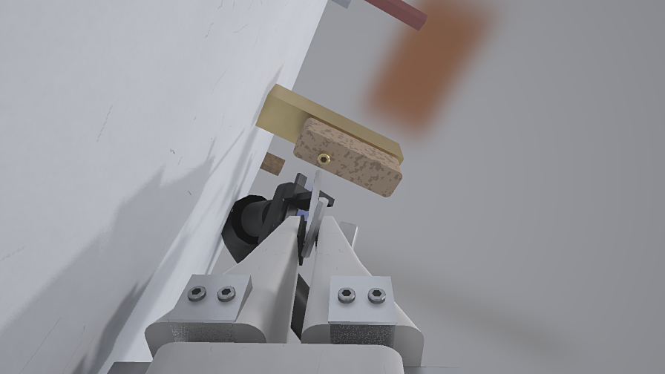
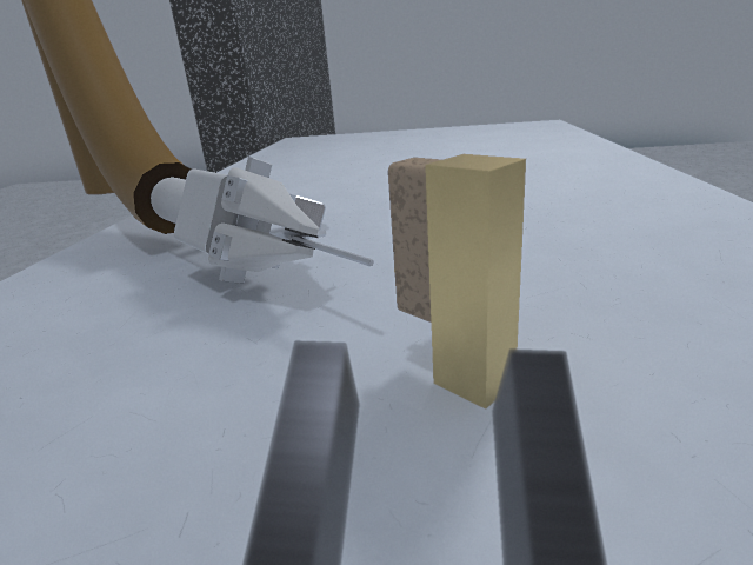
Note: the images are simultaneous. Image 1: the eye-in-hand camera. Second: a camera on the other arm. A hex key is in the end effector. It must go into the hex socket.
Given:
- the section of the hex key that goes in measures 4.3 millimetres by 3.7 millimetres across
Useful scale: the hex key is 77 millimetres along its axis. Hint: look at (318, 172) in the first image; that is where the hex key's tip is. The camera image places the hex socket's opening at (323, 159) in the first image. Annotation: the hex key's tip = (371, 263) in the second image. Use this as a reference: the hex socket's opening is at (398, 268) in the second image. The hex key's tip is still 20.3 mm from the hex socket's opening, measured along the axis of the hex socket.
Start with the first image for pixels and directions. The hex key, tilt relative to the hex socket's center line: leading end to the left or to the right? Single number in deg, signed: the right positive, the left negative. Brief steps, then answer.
Leading end at (318, 172)
50 mm back along its center line: (311, 218)
If it were straight, that would be at (311, 218)
The difference has a component of 0.2 px to the right
At about 2.07 px/mm, that's 0.2 / 2.07 = 0.1 mm
Its rear end leans asin(0.1 / 50) = 0° that way
So: 0
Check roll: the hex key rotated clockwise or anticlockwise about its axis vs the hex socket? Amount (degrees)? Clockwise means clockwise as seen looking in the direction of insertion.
Hard to tell from this view: somewhere between 22° clockwise and 18° anticlockwise. A closer look or another angle would help.
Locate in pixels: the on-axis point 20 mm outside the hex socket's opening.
(321, 173)
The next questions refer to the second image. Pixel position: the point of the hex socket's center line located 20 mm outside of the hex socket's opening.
(372, 260)
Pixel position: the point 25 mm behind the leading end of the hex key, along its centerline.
(342, 253)
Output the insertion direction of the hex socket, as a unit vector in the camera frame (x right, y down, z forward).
[0.70, 0.24, -0.67]
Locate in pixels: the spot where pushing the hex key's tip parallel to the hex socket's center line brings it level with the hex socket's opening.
(398, 271)
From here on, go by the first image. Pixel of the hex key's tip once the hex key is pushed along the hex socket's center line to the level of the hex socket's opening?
(321, 158)
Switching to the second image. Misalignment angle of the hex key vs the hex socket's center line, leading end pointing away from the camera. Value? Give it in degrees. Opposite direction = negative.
0
